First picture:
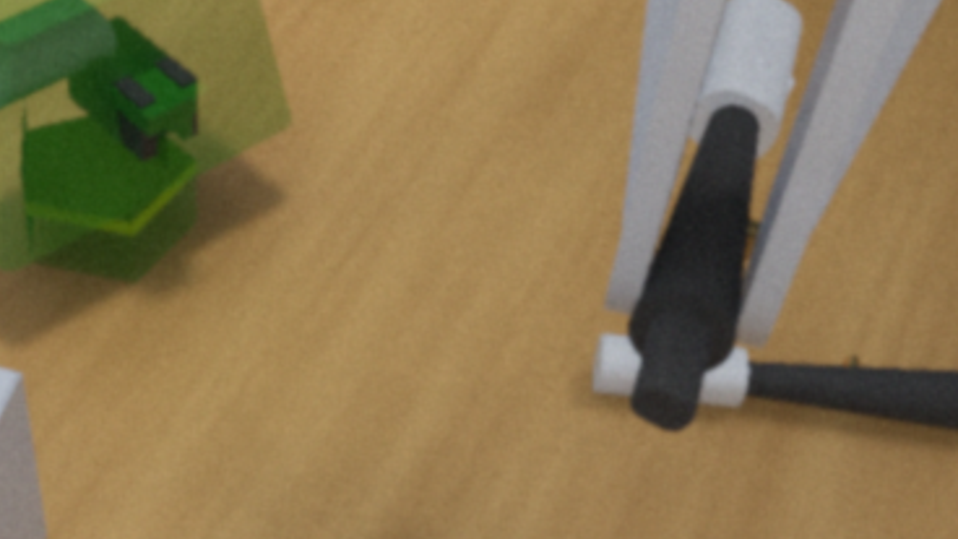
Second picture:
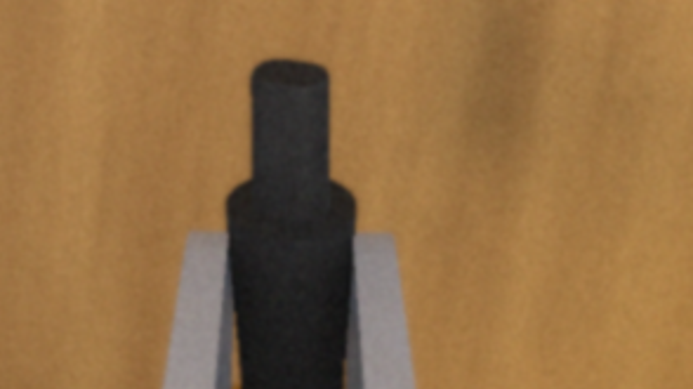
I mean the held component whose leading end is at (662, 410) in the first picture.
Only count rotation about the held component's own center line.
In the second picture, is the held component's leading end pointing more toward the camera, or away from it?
Toward
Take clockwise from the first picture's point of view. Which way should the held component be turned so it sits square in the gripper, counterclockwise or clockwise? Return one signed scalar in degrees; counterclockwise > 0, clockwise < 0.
18
